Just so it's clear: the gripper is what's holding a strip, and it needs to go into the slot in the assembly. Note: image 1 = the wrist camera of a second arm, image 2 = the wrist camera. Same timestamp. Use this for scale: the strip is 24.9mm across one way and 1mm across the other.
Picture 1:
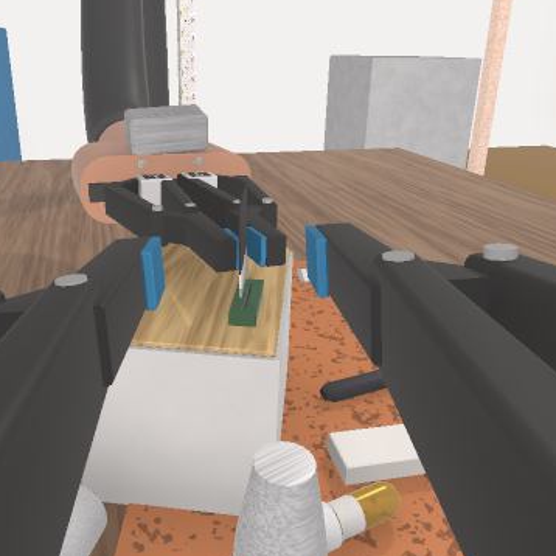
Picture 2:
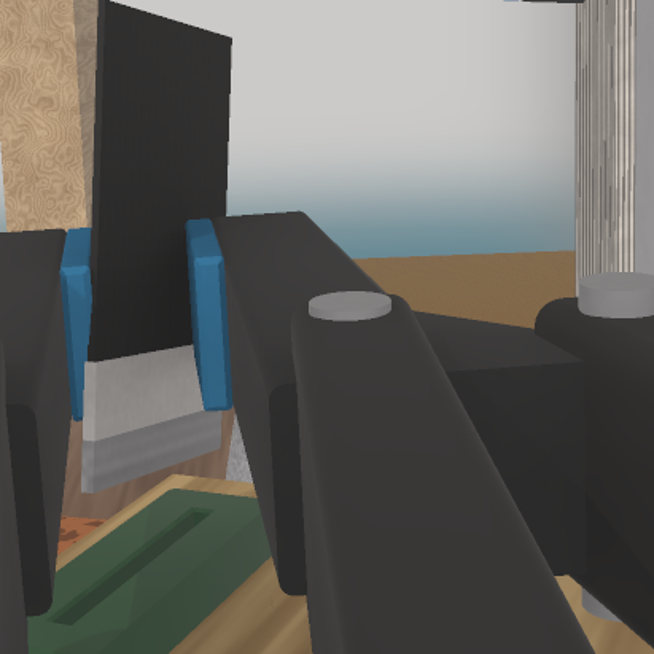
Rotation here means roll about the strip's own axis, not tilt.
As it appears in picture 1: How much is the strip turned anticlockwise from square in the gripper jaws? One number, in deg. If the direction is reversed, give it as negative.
-26
